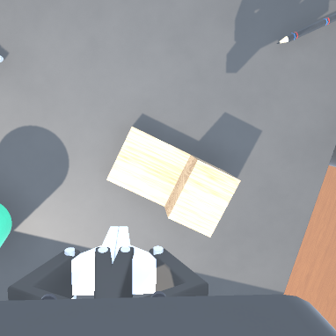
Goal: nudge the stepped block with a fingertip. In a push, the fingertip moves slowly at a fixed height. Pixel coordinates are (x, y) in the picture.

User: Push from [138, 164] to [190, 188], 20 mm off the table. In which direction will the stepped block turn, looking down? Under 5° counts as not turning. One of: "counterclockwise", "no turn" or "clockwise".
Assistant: no turn
